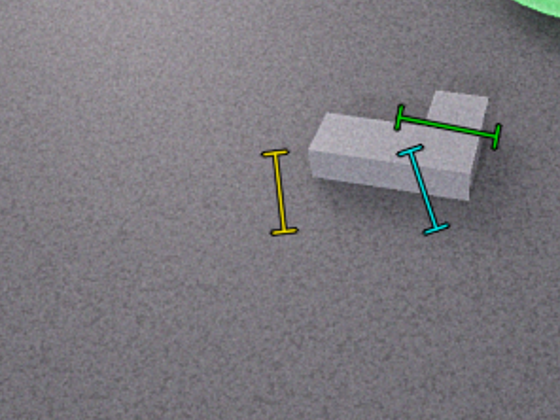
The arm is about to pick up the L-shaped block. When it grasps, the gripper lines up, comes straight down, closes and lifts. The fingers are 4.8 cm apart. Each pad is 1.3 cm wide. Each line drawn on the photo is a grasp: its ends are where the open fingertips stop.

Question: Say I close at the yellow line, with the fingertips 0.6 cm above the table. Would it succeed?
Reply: No.
